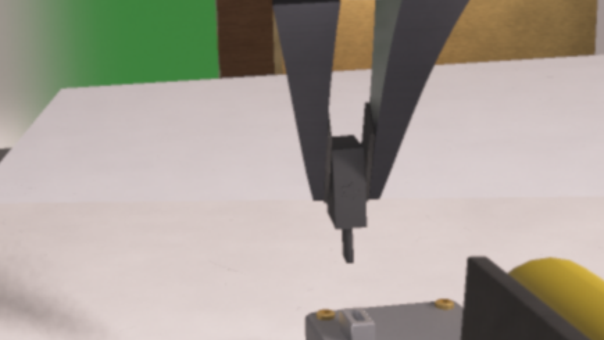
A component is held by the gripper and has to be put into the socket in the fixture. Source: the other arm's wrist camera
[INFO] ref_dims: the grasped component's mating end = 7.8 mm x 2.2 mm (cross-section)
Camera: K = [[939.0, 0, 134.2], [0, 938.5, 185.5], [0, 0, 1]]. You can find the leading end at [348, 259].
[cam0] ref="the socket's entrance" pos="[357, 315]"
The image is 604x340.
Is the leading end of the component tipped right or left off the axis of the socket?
right

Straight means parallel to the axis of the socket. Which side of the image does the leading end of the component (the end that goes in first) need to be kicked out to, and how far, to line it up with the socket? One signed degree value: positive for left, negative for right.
2°
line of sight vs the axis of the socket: 68°
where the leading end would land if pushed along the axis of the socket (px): [349, 312]

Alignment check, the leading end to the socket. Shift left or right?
right

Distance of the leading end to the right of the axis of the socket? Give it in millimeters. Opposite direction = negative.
-2.1

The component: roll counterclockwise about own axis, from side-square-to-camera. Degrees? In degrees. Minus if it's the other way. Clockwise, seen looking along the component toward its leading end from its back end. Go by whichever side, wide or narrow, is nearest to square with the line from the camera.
8
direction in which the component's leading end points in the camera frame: [0.10, 0.96, 0.25]
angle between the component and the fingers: 31°

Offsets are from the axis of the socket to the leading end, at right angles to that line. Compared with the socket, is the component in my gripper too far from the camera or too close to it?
It's too far from the camera.

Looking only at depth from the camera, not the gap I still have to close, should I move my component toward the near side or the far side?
Toward the near side.
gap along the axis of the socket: 15.3 mm
